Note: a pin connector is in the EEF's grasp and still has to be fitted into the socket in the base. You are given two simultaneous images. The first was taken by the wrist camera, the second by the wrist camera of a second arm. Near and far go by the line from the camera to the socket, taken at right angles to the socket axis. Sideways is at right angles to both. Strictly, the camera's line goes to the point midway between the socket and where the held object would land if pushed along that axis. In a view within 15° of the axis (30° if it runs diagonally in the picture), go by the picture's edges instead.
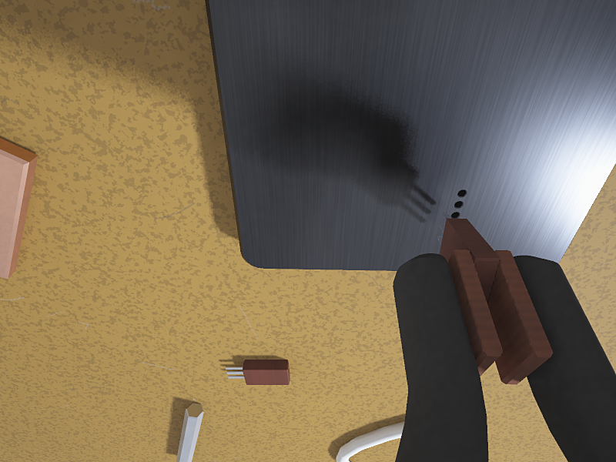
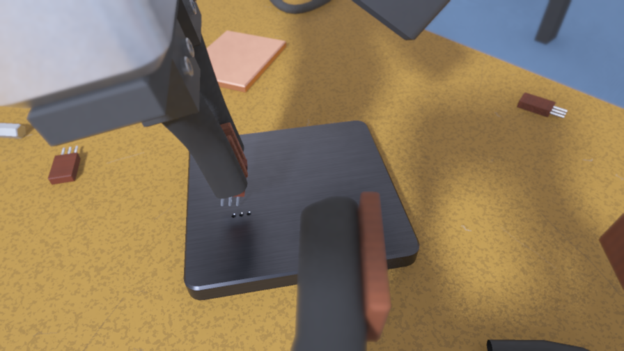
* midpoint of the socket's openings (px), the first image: (458, 204)
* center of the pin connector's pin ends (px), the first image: (442, 225)
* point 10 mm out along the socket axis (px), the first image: (476, 237)
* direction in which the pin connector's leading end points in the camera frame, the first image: [0.02, -0.45, 0.89]
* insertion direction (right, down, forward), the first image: [0.02, -0.62, 0.79]
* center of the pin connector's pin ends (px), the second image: (229, 205)
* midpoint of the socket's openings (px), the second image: (241, 214)
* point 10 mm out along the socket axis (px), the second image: (237, 194)
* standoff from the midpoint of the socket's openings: 2.3 mm
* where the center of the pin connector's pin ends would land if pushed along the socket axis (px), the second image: (230, 209)
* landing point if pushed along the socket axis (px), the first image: (439, 218)

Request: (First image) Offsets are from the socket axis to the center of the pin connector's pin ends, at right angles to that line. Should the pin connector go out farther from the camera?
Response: No

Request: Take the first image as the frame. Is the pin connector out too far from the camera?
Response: Yes

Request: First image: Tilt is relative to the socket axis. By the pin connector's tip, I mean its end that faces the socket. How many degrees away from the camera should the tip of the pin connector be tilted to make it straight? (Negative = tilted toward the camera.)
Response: -9.9°

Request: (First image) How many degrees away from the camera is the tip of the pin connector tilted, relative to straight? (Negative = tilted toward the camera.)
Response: 9.9°

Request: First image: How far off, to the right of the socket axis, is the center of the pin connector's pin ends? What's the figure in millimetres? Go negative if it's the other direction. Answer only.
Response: -4.4

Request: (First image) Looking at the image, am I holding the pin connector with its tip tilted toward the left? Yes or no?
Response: Yes

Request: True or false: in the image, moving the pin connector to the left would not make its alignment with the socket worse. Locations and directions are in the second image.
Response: False

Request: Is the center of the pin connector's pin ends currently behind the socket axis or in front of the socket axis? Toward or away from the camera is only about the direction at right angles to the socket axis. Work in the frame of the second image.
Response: behind

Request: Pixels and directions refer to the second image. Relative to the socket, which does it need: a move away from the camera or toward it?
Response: toward

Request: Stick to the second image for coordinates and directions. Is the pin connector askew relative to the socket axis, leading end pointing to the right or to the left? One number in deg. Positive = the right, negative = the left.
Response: -11.5

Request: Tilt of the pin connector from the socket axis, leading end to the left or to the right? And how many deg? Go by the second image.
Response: left, 11.5 deg
